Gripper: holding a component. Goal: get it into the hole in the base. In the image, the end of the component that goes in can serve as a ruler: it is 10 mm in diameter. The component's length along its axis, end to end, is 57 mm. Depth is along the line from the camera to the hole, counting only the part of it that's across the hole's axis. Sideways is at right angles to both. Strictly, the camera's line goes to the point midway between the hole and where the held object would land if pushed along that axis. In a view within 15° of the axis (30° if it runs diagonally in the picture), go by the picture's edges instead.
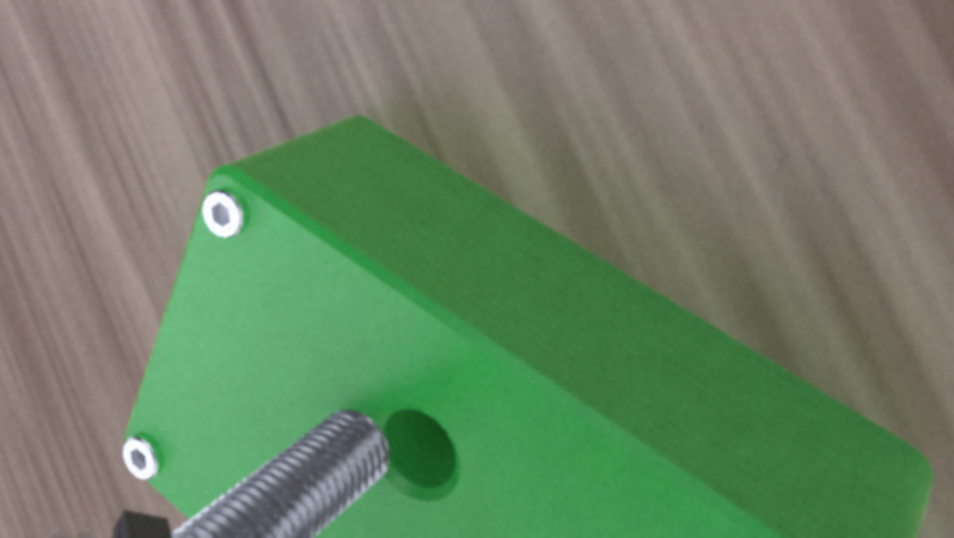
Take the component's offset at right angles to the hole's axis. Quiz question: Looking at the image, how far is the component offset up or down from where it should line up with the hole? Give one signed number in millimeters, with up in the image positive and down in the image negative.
+5.0 mm
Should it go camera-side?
Yes.
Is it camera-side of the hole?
No.
